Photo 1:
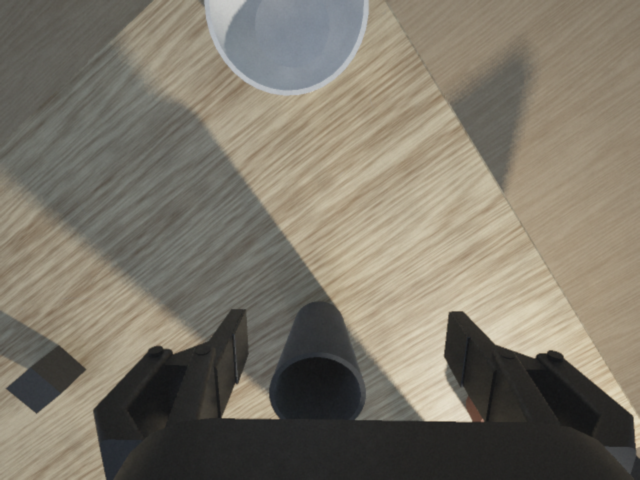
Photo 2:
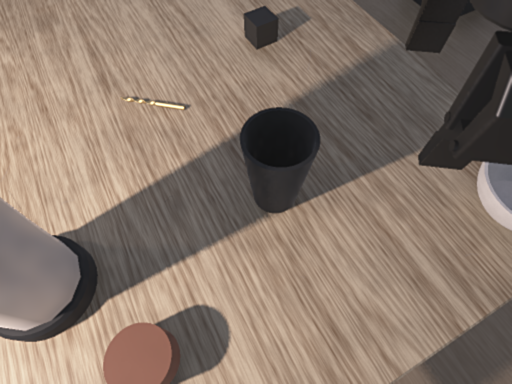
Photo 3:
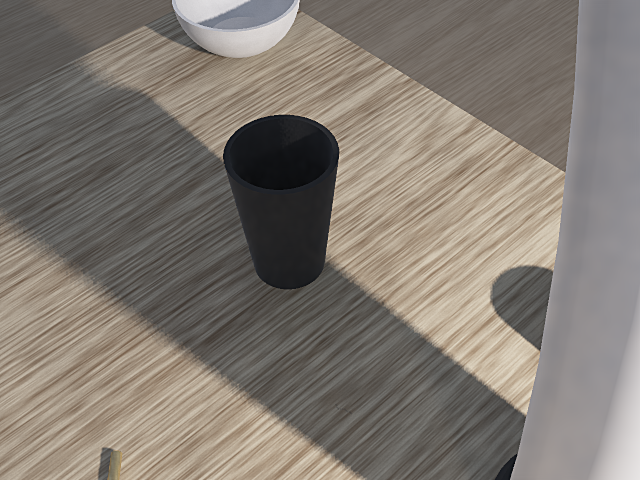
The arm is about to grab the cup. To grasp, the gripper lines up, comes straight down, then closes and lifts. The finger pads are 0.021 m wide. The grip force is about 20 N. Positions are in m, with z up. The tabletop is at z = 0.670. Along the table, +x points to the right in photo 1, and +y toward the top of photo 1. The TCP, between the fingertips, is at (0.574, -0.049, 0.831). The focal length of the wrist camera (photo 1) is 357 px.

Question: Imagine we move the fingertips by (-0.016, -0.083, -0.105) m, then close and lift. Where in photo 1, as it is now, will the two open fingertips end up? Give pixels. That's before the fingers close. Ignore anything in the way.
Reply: (261, 357) and (369, 358)

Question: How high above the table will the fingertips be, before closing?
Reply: 0.056 m

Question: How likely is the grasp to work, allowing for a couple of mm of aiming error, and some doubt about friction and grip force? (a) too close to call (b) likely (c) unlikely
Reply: b

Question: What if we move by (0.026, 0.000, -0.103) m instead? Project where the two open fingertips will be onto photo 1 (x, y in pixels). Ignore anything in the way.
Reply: (316, 255) and (435, 256)

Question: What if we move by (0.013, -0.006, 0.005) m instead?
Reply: (276, 351) and (480, 353)
